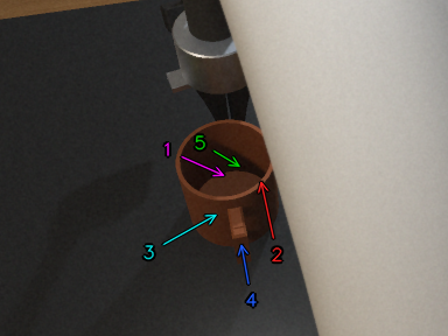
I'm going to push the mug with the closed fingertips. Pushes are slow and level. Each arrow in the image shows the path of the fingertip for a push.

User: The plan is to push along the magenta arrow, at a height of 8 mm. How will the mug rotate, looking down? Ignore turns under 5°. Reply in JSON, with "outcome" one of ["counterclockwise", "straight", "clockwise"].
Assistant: {"outcome": "clockwise"}
